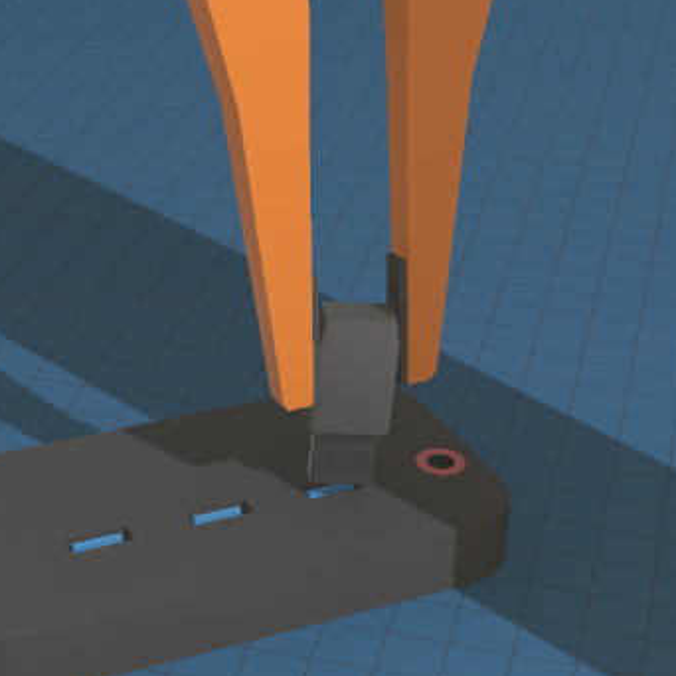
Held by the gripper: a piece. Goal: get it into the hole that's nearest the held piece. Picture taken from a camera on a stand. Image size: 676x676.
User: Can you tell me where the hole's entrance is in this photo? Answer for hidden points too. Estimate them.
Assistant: x=332, y=486
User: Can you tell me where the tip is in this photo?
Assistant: x=339, y=479
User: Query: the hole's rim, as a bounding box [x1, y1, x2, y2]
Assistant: [298, 473, 366, 498]
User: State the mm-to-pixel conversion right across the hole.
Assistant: 5.2
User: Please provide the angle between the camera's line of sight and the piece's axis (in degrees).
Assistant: 59.9°
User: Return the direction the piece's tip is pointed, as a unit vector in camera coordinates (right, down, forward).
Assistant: [-0.11, 0.93, 0.34]
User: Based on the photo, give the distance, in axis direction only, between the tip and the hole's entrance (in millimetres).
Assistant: 2.6 mm
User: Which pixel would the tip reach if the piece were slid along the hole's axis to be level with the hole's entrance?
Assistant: x=338, y=490
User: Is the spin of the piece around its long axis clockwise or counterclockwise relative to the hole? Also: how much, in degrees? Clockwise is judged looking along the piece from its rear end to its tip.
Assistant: Clockwise, 21.4°
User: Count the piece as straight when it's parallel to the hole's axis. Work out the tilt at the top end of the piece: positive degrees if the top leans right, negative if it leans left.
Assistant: +2.8°
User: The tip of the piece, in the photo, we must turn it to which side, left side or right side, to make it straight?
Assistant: right
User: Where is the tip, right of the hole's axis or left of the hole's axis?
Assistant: Right
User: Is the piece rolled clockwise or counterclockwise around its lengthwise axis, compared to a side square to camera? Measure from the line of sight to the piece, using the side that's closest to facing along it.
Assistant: Counterclockwise
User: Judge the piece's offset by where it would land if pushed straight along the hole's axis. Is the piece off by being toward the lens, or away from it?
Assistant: Toward the lens, 1.5 mm.
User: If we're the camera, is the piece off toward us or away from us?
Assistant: toward us
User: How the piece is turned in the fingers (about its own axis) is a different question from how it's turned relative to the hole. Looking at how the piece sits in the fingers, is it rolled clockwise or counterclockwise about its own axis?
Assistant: Clockwise
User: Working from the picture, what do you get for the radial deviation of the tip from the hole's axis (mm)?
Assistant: 1.9 mm
